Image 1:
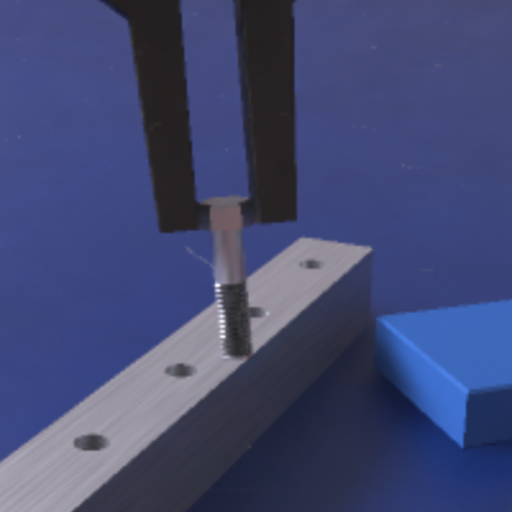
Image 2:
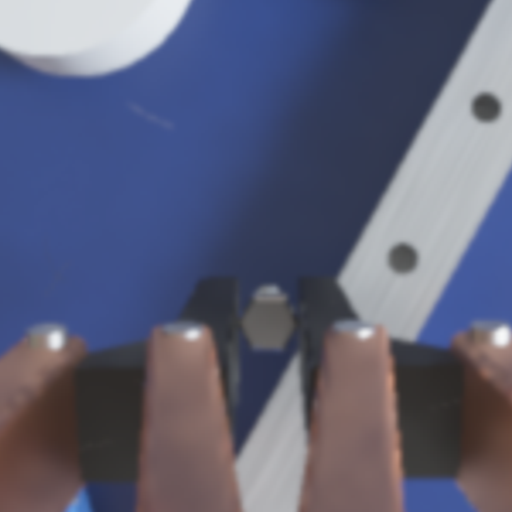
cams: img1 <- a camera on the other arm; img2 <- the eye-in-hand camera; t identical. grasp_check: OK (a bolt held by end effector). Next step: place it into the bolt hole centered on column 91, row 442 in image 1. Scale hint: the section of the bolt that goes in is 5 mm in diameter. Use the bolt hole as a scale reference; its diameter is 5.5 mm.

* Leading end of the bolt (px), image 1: (237, 355)
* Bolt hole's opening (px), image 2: (402, 258)
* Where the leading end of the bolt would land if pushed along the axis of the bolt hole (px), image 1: (236, 418)
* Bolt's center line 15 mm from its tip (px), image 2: (268, 314)
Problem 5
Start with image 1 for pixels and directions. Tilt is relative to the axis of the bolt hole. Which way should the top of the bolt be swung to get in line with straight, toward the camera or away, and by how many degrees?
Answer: Toward the camera, 8°
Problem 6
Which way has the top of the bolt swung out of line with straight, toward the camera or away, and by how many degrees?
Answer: Away from the camera, 8°
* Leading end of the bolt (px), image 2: (268, 300)
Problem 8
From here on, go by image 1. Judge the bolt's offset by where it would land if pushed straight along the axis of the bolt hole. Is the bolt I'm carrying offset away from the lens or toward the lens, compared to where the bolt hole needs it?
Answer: It's offset away from the lens.
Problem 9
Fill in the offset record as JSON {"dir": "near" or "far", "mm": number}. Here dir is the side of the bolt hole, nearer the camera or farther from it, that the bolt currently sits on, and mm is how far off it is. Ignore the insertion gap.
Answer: {"dir": "far", "mm": 8}
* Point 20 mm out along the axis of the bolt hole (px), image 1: (88, 317)
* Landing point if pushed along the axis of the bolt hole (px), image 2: (273, 300)
